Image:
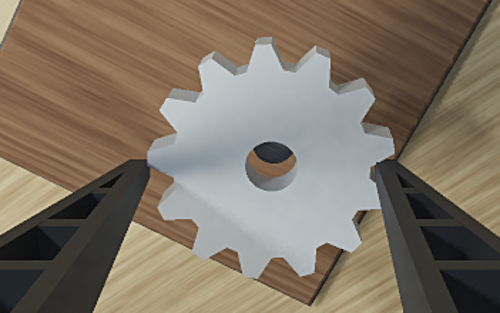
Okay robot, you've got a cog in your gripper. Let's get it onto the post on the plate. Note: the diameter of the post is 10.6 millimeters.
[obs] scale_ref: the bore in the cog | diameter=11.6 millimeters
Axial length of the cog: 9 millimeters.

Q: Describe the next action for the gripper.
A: It's lined up and straight, so push it straight on.
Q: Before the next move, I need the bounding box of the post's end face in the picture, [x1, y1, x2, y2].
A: [252, 121, 295, 163]
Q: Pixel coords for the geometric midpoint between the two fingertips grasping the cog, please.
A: [262, 168]
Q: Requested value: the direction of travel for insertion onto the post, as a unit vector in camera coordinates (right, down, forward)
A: [0.00, -0.27, 0.96]
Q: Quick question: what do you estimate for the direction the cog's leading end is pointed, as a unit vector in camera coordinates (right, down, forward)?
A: [0.00, -0.27, 0.96]
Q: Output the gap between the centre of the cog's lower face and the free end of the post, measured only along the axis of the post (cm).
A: 0.96 cm
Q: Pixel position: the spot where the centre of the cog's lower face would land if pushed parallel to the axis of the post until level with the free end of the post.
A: [273, 141]
